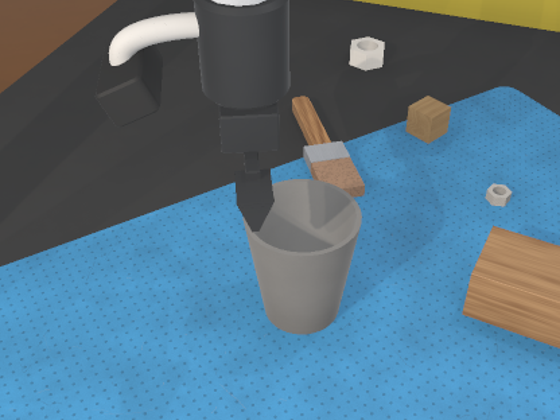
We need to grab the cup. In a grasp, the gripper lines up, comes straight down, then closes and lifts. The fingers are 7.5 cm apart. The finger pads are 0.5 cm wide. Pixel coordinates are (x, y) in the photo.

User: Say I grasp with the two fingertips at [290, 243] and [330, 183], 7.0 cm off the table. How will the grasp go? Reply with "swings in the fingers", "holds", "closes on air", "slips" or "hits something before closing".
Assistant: holds
